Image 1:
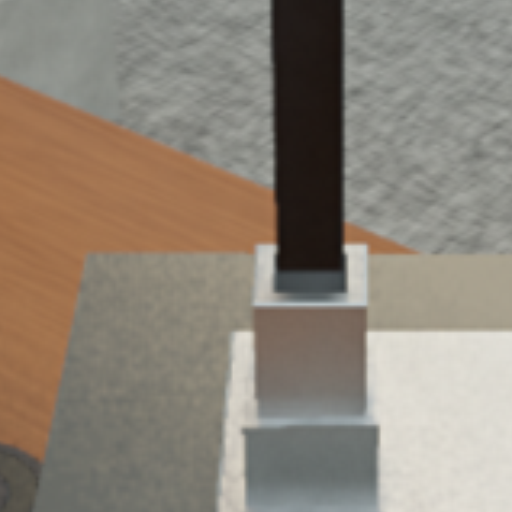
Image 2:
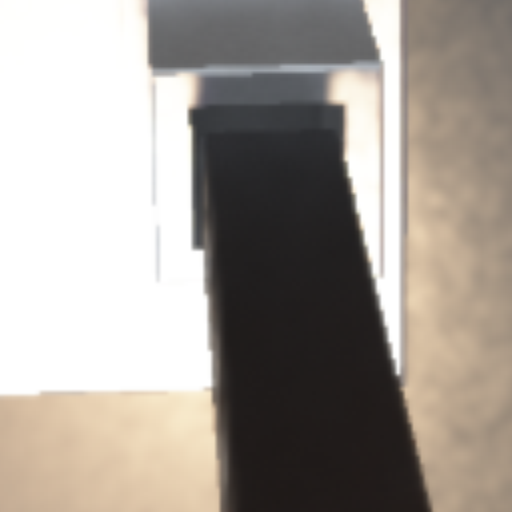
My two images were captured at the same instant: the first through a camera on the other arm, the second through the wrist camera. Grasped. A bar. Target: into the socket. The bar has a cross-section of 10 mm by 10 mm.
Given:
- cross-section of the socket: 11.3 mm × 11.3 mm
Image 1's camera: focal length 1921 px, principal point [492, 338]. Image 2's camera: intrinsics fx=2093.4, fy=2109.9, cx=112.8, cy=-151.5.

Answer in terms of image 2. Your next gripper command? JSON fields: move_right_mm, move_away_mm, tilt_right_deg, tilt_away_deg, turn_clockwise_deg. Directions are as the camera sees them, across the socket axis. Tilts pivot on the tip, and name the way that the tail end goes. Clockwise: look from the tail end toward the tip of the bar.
{"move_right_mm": 0.0, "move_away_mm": 0.0, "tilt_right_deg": 0, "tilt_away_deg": 0, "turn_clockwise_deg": 0}
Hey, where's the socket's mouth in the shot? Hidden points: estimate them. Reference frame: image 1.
[310, 272]
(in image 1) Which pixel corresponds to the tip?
[310, 254]
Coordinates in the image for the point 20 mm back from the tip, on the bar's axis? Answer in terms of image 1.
[309, 136]
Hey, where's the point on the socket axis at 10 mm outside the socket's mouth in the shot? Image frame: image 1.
[310, 215]
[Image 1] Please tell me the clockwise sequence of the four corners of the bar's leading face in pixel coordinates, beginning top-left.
[277, 236], [344, 236], [344, 272], [275, 272]
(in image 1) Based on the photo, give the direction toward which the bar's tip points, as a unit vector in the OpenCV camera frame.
[-0.05, 0.82, 0.57]
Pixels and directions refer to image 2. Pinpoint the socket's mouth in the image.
[268, 177]
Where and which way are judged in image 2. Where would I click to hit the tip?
[270, 196]
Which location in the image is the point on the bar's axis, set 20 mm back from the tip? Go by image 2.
[291, 333]
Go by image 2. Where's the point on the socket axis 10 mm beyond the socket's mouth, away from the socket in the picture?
[277, 238]
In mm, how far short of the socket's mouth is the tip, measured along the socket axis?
3.3 mm
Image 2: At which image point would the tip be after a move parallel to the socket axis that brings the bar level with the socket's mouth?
[268, 177]
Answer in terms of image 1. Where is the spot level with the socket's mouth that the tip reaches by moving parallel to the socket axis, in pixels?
[310, 272]
